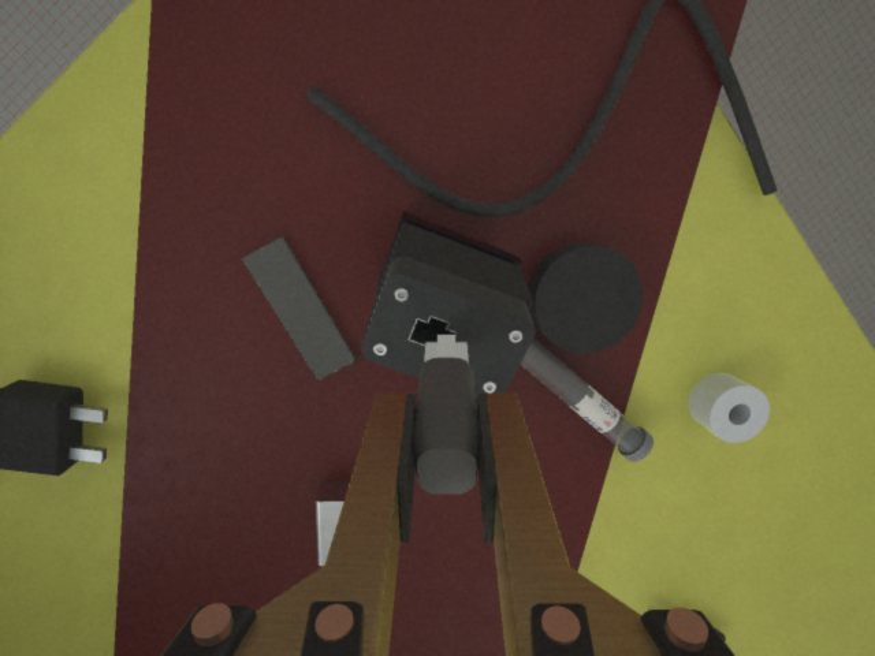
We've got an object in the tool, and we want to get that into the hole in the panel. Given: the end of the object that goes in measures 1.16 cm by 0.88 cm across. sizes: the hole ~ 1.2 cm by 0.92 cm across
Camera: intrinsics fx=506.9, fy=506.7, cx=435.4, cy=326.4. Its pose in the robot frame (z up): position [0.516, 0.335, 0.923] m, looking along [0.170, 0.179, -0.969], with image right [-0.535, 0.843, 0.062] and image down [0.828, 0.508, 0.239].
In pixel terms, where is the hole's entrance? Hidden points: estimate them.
(432, 336)
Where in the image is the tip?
(446, 352)
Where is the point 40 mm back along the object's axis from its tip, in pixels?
(446, 440)
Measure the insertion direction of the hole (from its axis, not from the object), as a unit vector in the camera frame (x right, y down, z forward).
[0.02, -0.43, 0.90]
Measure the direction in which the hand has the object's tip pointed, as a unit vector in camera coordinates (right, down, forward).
[0.02, -0.43, 0.90]
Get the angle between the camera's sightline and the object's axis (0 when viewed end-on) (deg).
28°
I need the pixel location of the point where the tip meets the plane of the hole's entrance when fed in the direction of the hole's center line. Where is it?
(446, 341)
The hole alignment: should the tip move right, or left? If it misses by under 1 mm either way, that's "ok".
left
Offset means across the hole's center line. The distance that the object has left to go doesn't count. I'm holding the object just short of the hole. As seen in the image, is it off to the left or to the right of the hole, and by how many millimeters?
To the right, 4.1 mm
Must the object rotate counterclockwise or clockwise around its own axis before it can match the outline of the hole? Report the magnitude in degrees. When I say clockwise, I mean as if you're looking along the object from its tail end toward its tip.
clockwise, 22°
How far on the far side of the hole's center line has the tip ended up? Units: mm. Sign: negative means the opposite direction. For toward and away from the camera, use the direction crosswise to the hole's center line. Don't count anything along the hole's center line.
1.5
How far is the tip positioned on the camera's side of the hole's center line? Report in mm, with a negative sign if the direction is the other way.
-1.5
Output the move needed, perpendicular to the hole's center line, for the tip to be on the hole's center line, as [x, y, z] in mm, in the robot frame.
[0.8, -4.3, 0.0]
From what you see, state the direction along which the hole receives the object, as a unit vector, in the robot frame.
[-0.21, -0.04, -0.98]
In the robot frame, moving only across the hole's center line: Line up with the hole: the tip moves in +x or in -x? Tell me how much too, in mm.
+x, 0.8 mm
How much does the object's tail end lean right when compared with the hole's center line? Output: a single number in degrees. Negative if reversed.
0
